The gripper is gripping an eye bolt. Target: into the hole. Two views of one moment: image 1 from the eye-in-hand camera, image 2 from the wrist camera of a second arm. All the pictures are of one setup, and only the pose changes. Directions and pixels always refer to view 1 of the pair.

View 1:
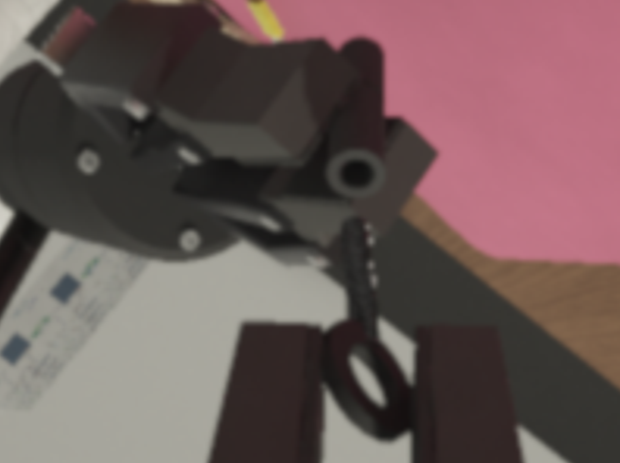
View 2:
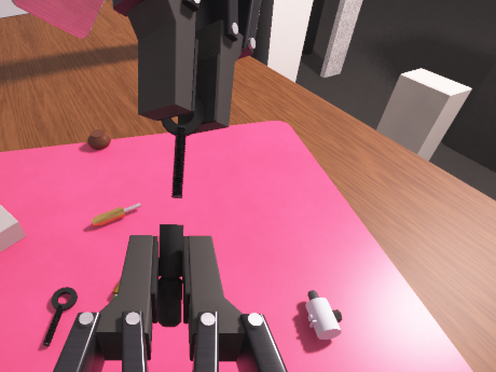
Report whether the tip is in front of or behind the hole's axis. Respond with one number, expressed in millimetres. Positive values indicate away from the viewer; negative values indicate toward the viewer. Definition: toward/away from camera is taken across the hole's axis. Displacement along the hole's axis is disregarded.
2.8

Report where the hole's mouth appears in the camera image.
[356, 174]

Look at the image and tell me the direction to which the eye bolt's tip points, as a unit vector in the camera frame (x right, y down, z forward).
[-0.07, -0.66, 0.75]

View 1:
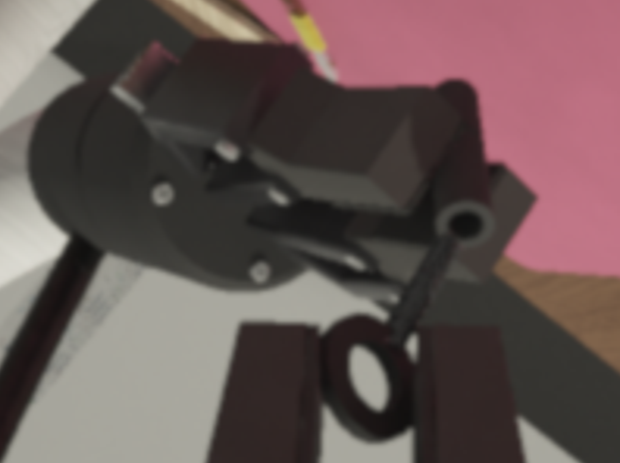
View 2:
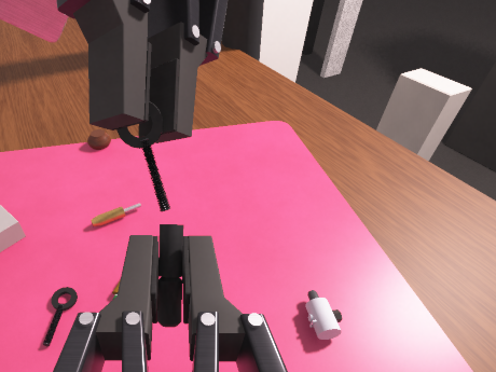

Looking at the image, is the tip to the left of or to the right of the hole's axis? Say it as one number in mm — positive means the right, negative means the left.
-3.3

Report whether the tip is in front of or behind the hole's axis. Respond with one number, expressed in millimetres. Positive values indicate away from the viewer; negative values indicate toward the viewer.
-1.0

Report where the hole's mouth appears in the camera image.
[465, 225]

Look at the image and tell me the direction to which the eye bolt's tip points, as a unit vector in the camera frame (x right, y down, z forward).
[0.36, -0.57, 0.74]

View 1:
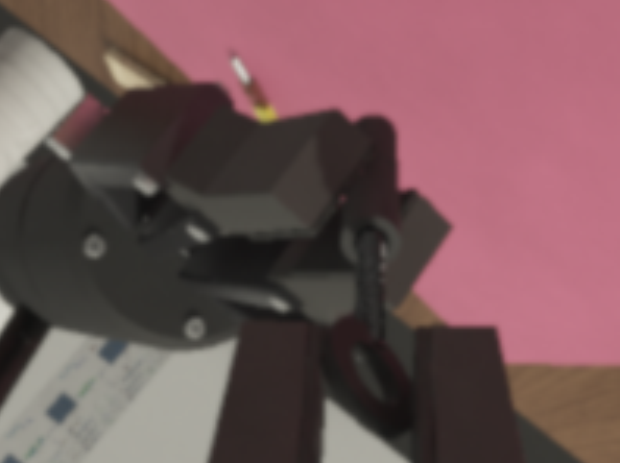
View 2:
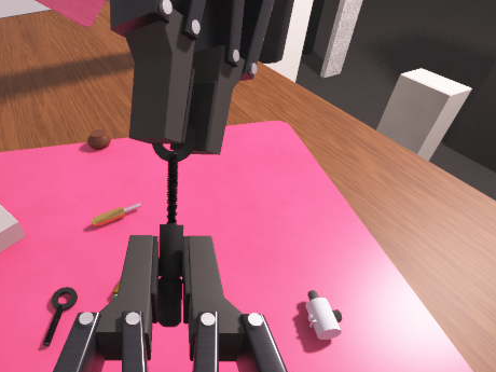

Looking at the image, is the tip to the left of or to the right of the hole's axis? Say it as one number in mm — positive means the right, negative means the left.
0.0

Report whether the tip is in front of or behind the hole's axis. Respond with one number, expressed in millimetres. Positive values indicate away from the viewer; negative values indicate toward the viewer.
0.0

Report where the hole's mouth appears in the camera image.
[370, 242]

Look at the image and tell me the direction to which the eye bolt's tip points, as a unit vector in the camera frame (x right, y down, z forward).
[0.00, -0.58, 0.82]

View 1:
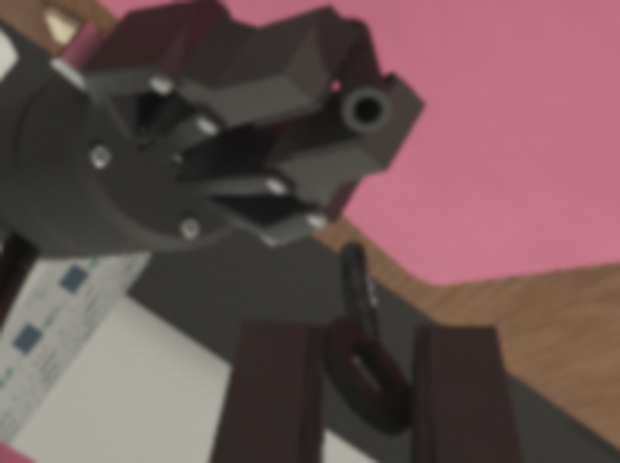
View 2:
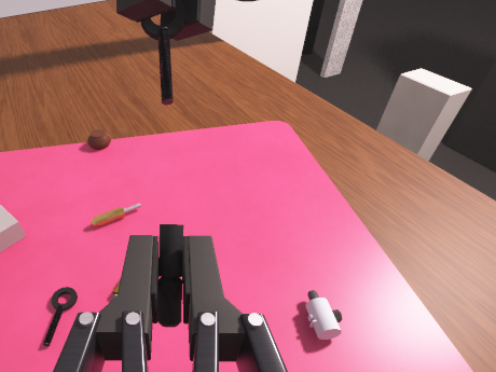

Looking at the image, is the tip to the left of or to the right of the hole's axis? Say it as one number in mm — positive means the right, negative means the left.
-7.9

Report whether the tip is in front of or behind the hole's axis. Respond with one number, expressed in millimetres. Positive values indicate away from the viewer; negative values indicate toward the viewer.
1.7

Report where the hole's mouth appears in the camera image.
[367, 110]

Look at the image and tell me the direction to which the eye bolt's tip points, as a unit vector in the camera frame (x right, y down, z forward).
[-0.08, -0.53, 0.85]
